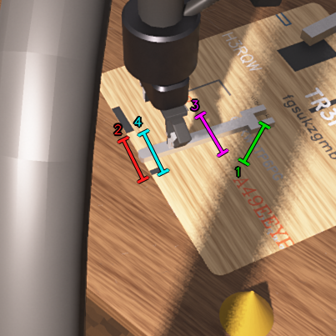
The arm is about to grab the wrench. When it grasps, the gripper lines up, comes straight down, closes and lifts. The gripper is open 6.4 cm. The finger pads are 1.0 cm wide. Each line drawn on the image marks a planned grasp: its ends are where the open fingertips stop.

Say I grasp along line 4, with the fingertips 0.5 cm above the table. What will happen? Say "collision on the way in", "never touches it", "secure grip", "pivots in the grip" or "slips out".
secure grip
